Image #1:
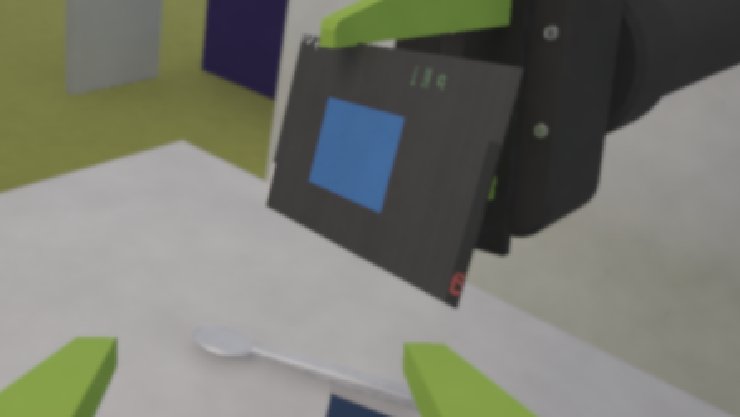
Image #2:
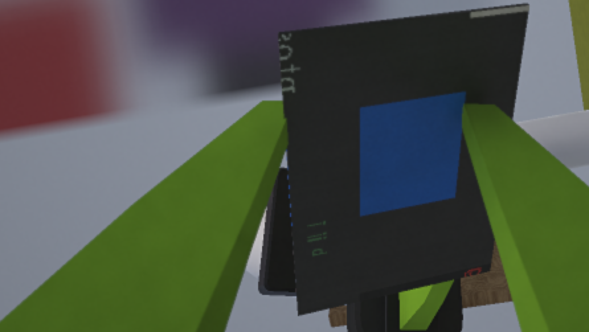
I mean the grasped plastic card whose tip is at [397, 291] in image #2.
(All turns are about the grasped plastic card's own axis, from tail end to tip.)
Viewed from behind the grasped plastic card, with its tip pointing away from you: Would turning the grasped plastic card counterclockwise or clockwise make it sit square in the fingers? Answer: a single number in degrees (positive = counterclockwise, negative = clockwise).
-15
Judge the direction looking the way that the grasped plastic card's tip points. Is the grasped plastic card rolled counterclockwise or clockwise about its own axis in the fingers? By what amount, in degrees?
Counterclockwise, 15°
